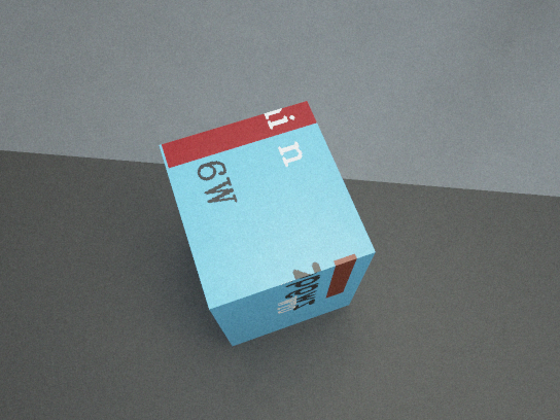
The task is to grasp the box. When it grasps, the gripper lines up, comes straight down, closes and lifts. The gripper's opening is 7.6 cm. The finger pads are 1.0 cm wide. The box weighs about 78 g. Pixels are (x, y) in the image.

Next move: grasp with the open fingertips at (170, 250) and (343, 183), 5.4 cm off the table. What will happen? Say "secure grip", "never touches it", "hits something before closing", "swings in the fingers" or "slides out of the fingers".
secure grip
